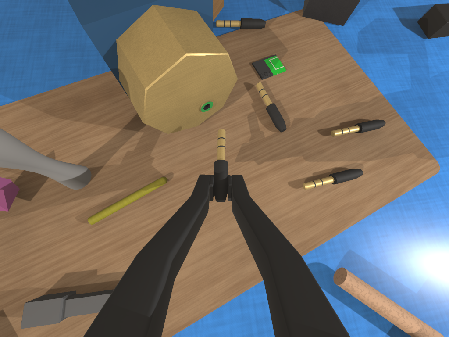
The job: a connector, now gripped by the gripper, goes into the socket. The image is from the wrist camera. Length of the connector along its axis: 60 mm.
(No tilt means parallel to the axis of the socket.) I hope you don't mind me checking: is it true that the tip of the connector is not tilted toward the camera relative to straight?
Yes
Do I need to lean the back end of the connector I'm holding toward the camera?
No.
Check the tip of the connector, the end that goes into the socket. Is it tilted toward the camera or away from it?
Away from it
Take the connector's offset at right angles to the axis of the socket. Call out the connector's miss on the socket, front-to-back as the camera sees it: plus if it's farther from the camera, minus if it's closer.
-3.2 mm
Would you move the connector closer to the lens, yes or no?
No
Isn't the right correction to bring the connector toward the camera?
No
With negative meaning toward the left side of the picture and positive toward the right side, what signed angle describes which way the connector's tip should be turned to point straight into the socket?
-27°
